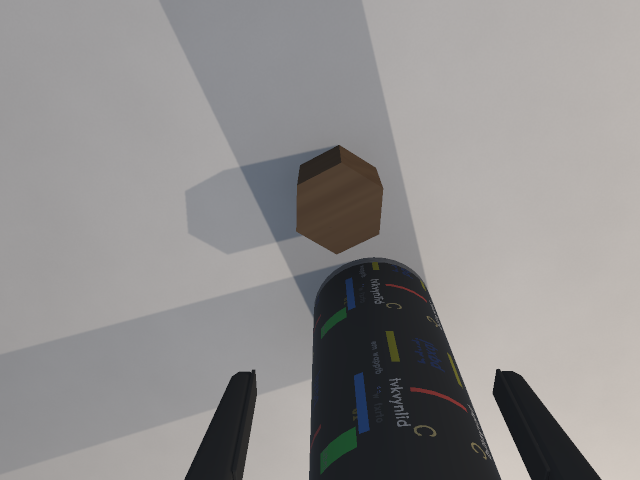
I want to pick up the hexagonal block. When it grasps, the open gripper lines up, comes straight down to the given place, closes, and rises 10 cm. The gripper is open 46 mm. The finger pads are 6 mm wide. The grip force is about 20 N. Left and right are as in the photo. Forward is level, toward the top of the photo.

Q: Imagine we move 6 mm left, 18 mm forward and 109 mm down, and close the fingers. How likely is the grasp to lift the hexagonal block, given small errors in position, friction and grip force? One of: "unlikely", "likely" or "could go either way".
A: unlikely

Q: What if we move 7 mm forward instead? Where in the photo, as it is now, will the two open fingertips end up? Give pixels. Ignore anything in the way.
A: (254, 351) and (499, 350)

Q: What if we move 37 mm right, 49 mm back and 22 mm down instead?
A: (410, 472) and (579, 472)

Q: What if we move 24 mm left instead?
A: (130, 381) and (367, 380)

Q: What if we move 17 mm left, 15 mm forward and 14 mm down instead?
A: (179, 281) and (401, 280)
